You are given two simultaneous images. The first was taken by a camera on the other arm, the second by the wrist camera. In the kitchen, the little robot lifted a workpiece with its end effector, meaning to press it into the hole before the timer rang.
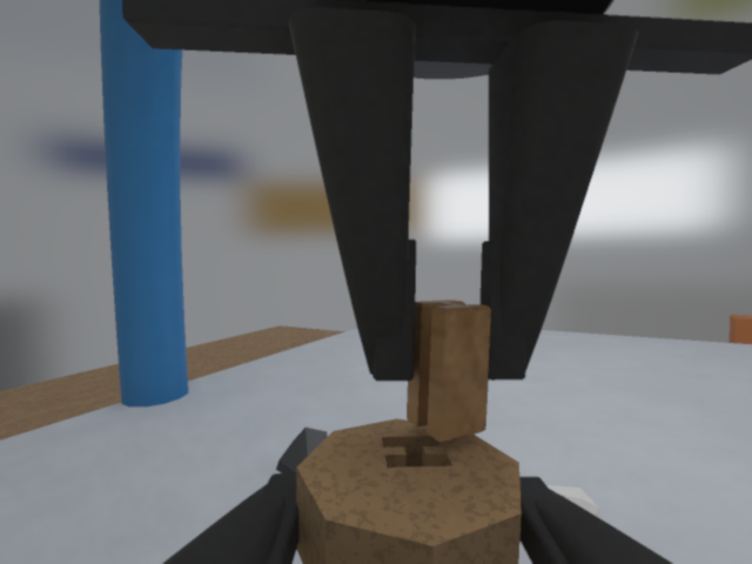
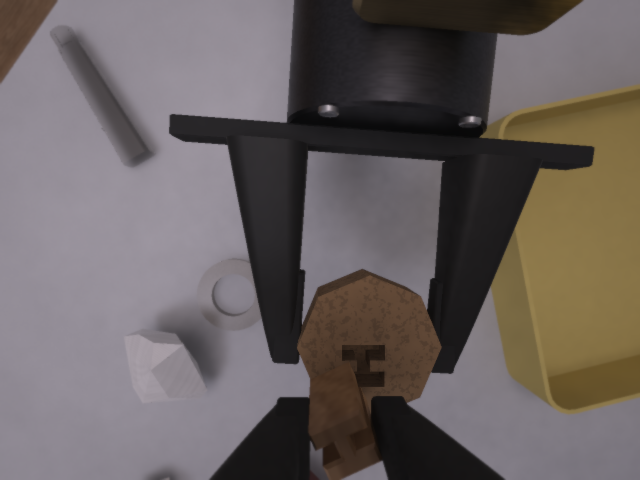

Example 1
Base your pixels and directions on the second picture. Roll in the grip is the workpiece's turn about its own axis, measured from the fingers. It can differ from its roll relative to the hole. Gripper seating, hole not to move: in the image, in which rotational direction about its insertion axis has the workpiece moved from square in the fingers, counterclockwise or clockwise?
Counterclockwise
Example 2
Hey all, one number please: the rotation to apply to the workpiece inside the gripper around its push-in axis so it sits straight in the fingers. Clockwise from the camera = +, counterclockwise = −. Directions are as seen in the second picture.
25°
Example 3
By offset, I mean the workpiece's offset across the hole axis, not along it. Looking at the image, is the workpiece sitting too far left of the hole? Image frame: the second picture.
Yes
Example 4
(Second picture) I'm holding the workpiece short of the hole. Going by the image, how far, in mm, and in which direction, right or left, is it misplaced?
8.6 mm, left
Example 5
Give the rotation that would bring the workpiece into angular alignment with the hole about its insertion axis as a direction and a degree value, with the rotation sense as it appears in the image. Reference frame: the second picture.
clockwise 25 deg
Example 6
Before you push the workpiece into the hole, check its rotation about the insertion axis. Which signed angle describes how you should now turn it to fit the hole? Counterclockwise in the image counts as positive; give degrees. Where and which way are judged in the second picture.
-25°
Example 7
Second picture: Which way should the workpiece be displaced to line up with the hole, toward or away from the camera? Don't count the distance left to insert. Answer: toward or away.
toward
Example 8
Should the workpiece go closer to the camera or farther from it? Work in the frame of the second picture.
Closer
